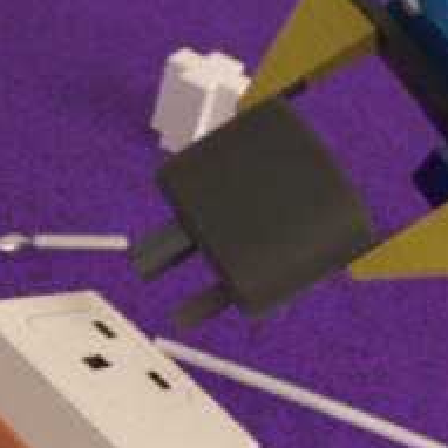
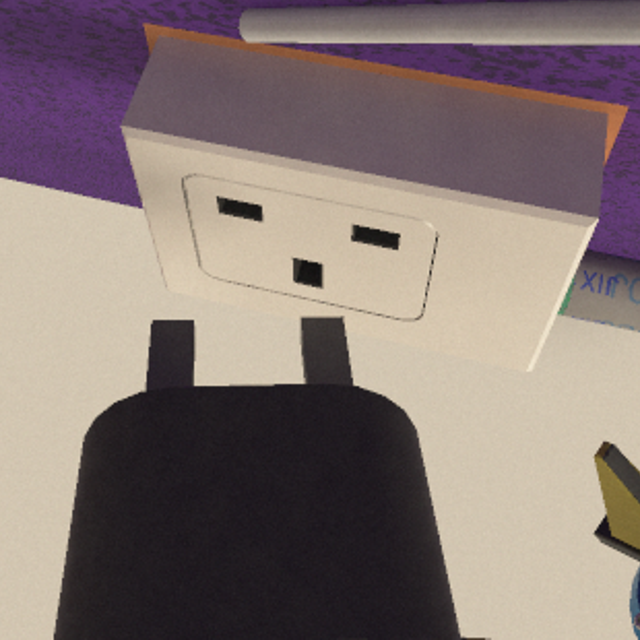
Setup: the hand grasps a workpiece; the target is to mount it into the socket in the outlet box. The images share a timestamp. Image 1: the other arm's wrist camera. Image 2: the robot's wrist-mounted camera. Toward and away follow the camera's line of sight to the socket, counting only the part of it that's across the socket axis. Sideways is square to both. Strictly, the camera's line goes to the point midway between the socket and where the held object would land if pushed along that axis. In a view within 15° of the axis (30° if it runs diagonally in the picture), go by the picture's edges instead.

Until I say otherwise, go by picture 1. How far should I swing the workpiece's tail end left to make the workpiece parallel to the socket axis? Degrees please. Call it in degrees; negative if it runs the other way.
25

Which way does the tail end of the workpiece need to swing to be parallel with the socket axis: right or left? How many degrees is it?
Left, 25°

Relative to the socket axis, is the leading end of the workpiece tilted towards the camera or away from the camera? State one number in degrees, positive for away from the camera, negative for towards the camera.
-15

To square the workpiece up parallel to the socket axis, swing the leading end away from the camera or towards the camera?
Away

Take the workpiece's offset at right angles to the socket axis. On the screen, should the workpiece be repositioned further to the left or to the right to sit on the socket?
It should be repositioned further to the right.

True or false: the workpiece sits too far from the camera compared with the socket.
True

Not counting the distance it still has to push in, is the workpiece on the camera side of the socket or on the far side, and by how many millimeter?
On the far side, 2.0 mm.
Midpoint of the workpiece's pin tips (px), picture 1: [145, 282]
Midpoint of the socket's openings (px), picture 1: [112, 358]
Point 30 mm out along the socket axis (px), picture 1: [168, 269]
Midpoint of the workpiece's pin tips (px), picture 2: [248, 372]
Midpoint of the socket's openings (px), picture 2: [307, 252]
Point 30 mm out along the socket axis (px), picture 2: [260, 424]
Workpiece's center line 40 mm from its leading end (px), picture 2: [255, 613]
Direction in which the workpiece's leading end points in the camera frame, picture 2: [-0.02, -0.53, 0.85]
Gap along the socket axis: 22.8 mm
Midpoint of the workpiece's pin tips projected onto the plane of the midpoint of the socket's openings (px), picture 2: [284, 246]
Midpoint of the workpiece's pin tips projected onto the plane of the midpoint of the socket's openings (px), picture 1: [103, 349]

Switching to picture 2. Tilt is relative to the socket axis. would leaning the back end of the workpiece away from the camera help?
yes

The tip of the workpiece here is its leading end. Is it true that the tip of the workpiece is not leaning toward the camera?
Yes
